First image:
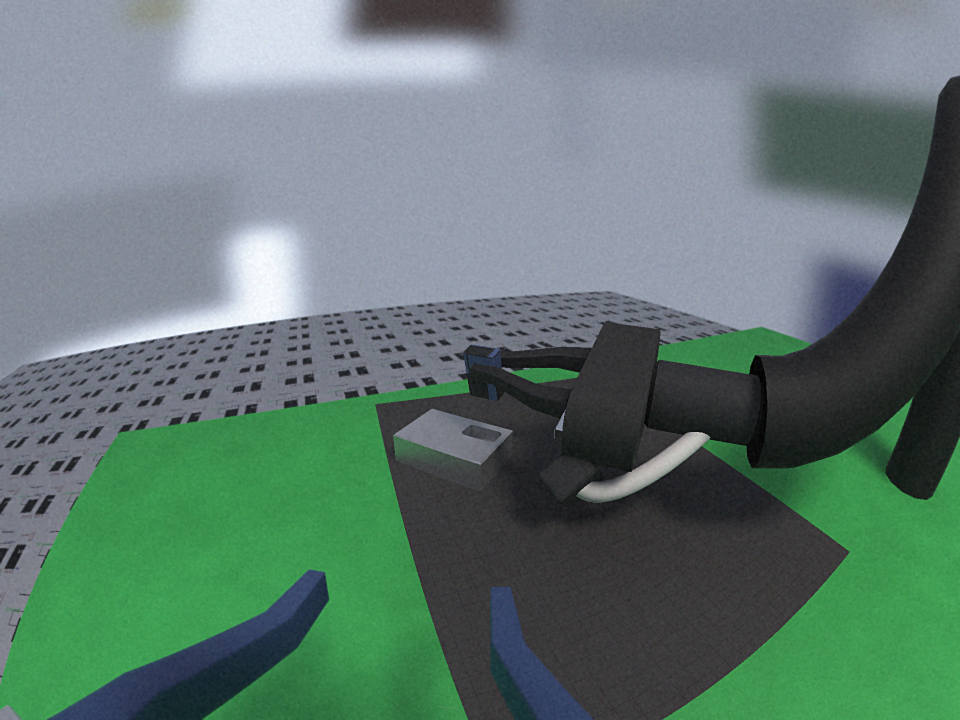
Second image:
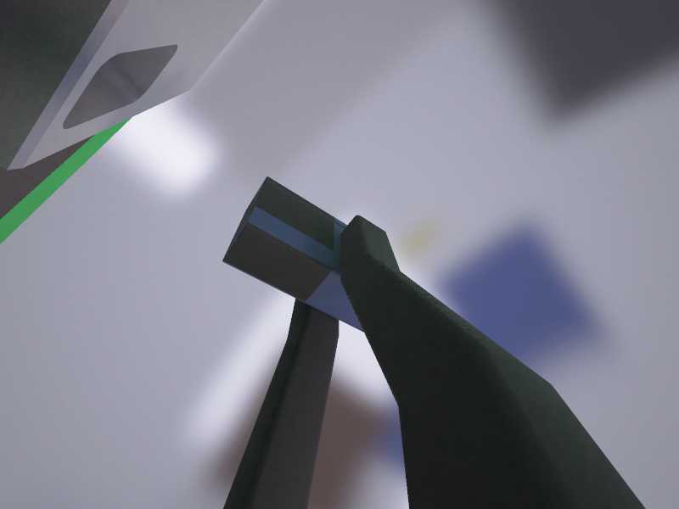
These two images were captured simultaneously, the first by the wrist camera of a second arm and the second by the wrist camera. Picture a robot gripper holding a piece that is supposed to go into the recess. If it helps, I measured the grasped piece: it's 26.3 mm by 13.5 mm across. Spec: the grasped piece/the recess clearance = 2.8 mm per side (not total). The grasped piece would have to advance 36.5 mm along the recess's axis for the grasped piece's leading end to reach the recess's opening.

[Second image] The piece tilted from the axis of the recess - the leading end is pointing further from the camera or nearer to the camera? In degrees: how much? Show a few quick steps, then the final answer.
Leading end at (246, 215)
20 mm back along its center line: (313, 252)
If it were straight, that would be at (302, 264)
The difference has a component of 2.4 px nearer to the camera
At about 1.31 px/mm, that's 2.4 / 1.31 = 1.8 mm
Its tail end leans asin(1.8 / 20) = 5° that way, so its leading end points further from the camera
Answer: further, 5 degrees
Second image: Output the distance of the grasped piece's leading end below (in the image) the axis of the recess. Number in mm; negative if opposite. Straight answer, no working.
4.6
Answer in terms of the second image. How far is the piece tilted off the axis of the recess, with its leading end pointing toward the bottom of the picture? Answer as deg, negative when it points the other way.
12
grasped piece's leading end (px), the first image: (487, 393)
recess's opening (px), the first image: (481, 433)
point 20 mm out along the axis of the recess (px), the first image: (481, 412)
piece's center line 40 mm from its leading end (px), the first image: (481, 351)
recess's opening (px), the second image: (127, 82)
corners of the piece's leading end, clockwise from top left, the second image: (268, 174), (247, 222), (220, 264), (245, 210)
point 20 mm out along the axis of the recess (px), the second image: (204, 153)
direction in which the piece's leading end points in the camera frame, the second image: [-0.82, -0.47, -0.33]
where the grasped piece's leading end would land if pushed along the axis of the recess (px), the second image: (111, 97)
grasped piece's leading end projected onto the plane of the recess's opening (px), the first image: (486, 432)
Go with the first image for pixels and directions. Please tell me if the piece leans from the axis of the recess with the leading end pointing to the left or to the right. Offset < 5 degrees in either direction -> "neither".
right
